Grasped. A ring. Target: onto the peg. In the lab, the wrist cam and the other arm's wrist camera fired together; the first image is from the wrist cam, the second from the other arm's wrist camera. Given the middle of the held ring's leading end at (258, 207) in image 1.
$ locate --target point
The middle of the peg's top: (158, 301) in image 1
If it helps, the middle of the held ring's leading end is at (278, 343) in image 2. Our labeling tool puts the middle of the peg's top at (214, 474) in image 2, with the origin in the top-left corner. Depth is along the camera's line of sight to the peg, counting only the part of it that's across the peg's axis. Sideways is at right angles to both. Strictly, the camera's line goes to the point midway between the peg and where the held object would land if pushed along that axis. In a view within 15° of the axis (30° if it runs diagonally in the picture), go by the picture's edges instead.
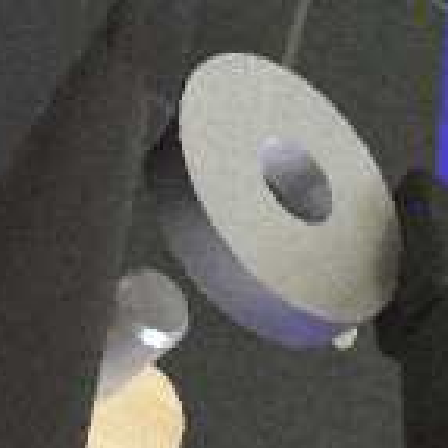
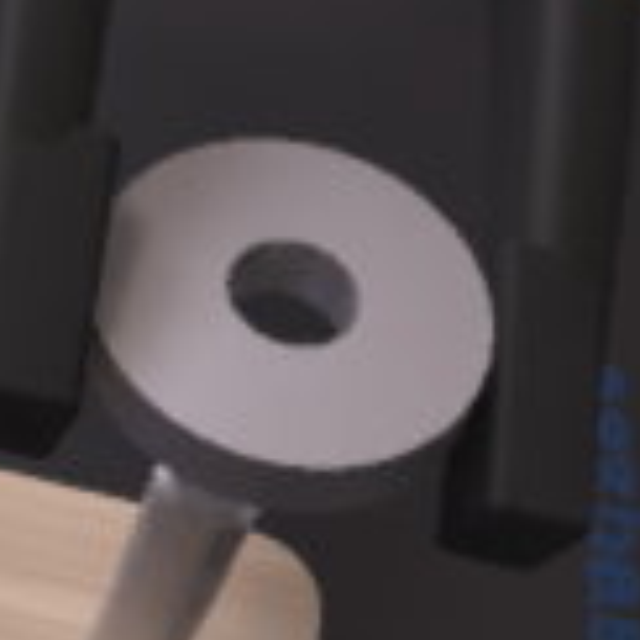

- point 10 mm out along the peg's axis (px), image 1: (215, 251)
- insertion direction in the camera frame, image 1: [-0.60, 0.62, 0.51]
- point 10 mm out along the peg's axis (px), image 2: (250, 393)
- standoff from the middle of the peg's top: 16.8 mm
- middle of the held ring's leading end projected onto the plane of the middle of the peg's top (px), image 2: (215, 484)
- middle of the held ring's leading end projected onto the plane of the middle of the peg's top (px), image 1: (159, 294)
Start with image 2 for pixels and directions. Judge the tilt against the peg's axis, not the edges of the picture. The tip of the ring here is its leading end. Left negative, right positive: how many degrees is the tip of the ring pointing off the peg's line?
5°
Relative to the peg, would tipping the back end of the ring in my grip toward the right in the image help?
Yes
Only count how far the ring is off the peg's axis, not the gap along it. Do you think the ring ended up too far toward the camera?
Yes
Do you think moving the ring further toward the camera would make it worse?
Yes
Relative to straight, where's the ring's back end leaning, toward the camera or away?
It's leaning toward the camera.
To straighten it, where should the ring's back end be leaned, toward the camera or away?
It should be leaned away from the camera.
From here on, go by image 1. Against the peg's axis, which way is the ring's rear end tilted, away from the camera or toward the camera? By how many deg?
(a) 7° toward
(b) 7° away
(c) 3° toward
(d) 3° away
d
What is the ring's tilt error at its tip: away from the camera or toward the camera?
The tip is off by 3° toward the camera.
